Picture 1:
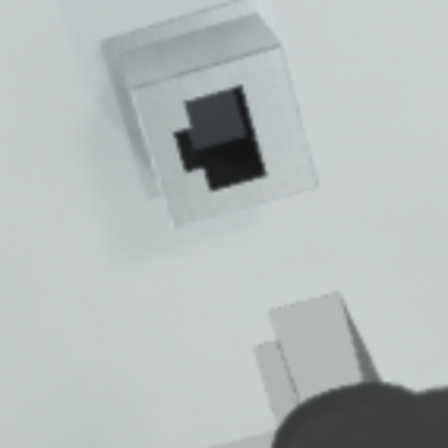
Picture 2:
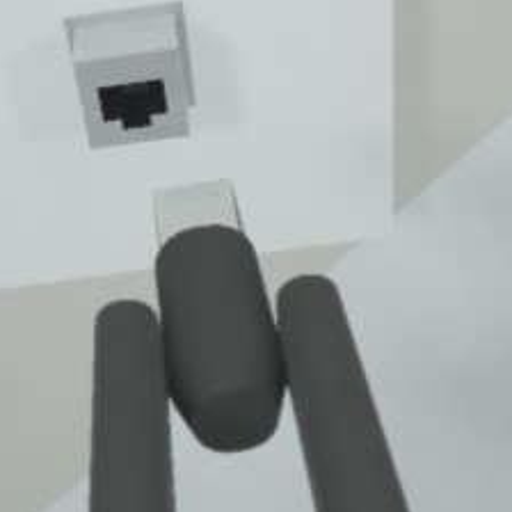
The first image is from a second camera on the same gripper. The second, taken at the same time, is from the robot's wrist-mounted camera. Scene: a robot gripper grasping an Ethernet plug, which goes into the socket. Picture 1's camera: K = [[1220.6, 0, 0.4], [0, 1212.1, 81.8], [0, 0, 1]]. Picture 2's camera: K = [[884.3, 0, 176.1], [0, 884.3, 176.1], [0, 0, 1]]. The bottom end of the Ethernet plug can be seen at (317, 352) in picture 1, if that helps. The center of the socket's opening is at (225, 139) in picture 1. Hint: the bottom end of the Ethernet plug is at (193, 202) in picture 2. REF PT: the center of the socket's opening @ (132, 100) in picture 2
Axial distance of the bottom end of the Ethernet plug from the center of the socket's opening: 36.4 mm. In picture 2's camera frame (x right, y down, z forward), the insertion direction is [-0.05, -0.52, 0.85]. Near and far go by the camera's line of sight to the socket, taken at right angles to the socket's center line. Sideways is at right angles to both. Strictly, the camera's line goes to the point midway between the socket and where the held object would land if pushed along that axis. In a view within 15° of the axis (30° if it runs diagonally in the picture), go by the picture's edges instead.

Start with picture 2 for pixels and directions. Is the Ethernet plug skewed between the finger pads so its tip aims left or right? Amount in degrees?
2° left

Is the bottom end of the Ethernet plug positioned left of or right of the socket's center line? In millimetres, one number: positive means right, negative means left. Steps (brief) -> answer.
Tip at (193, 202), socket at (132, 100)
Gap along the axis ≈ 36.4 mm
Pushed straight in, it lands at (179, 92)
Its miss has a component of 47.5 px right
Scale that way ≈ 5.5 px/mm
Offset = 47.5 / 5.5 = 8.6 mm
Answer: 8.6

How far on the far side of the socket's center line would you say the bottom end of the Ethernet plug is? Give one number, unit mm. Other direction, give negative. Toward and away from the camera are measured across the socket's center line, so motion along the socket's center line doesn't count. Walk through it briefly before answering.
Picture 2: tip at (193, 202), socket at (132, 100)
Picture 1: tip at (317, 352), socket at (225, 139)
Let g be the gap along the axis, d the offset away from picture 2's camera, and s the offset to the right in picture 2
s ≈ 8.6 mm
In picture 2 it looks 15.0 mm out along the axis: 0.45 g + 0.89 d - 0.05 s = 15.0
In picture 1 it looks -1.0 mm across the axis (right is positive): -0.97 d - 0.23 s = -1.0
Solving: g = 36.3 mm, d = -1.0 mm
Answer: -1.0

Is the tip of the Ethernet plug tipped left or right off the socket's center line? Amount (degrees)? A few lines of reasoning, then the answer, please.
Tip at (193, 202)
30 mm back along its center line: (220, 344)
If it were straight, that would be at (211, 341)
The difference has a component of 9.5 px right
At about 8.47 px/mm, that's 9.5 / 8.47 = 1.1 mm
Its tail end leans asin(1.1 / 30) = 2° that way, so its tip points left
Answer: 2° left
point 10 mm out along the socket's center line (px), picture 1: (240, 169)
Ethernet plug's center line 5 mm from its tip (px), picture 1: (329, 382)
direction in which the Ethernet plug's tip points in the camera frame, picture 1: [0.03, -0.32, 0.95]
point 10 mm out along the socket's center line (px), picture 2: (133, 126)
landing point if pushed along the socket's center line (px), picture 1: (247, 202)
